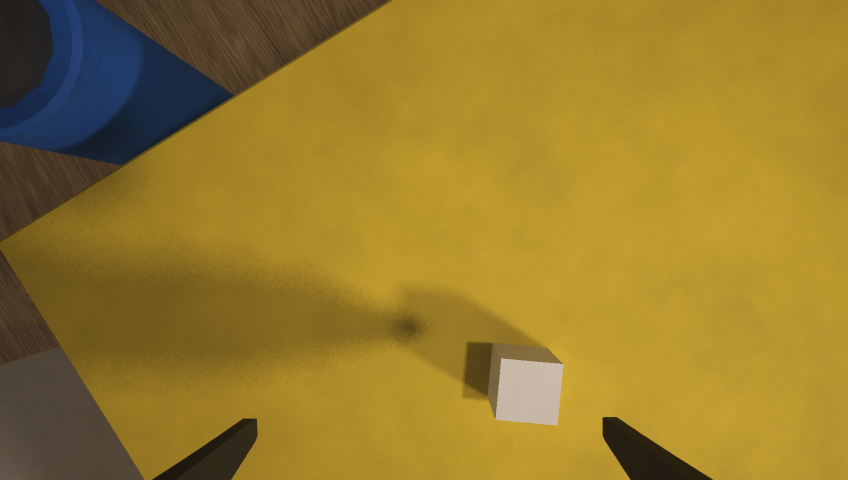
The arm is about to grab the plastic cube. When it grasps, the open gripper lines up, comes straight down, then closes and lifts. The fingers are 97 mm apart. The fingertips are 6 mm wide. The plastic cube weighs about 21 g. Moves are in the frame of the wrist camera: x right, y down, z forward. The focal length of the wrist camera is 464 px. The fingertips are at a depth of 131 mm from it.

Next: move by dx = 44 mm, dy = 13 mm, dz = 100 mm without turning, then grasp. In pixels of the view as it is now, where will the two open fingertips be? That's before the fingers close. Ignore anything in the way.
(417, 372) and (612, 371)

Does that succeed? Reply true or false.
true

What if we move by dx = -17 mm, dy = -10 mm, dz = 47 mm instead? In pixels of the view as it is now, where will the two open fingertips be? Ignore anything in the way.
(257, 351) and (511, 349)

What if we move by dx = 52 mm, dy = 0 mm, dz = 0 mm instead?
(440, 427) and (786, 426)

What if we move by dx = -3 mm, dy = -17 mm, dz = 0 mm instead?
(246, 368) and (591, 366)

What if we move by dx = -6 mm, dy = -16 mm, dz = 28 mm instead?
(269, 347) and (553, 345)
